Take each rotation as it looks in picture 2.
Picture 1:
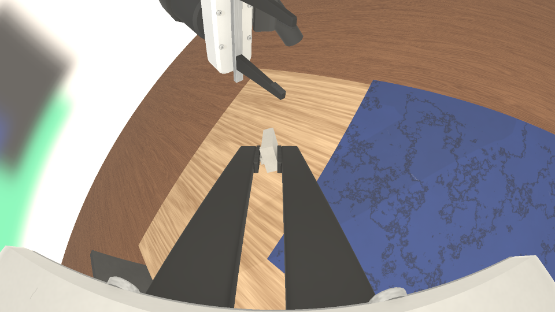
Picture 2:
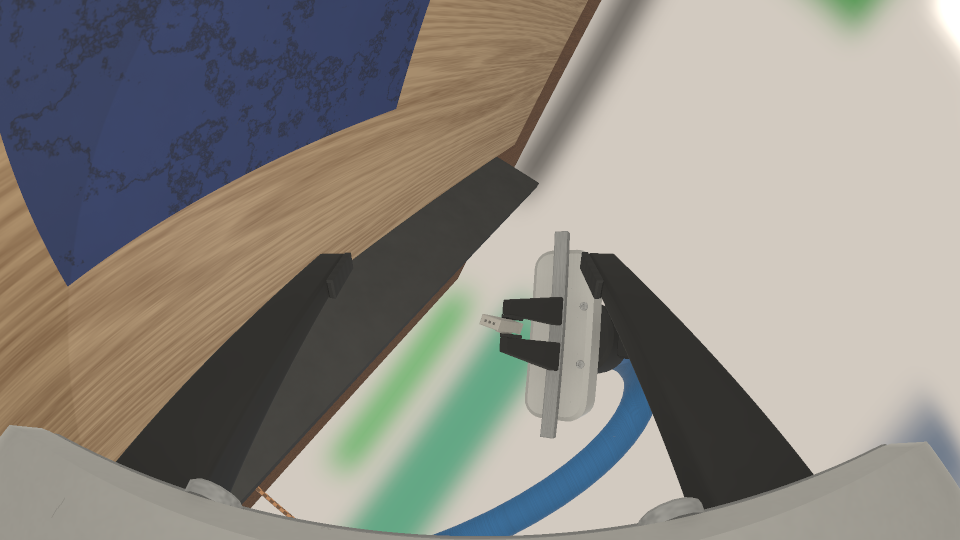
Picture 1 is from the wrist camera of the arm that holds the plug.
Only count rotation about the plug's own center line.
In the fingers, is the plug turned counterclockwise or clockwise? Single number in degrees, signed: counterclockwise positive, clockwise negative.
-15

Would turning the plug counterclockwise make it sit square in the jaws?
yes
